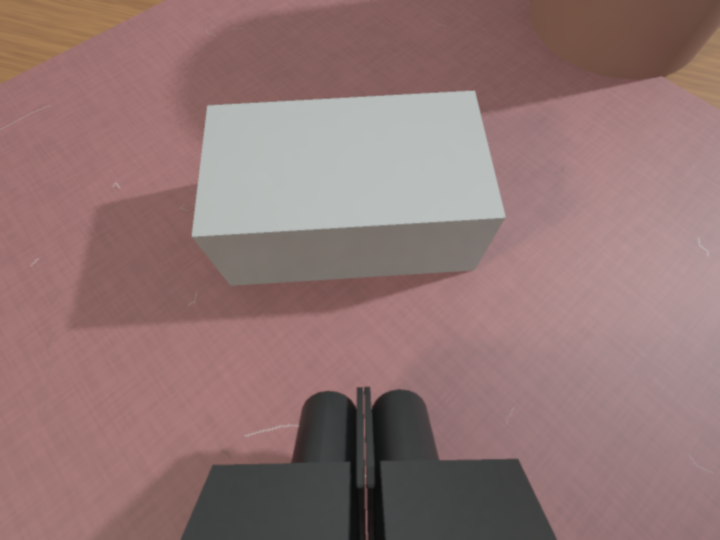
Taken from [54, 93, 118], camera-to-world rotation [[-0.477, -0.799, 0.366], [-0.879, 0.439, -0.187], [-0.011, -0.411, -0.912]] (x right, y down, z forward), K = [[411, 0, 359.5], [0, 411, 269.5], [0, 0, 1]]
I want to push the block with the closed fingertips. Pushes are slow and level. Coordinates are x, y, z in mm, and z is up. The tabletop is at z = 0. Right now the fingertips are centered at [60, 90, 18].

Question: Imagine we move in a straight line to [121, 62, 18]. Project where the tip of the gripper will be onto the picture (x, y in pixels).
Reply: [347, 181]

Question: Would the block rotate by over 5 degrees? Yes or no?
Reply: No
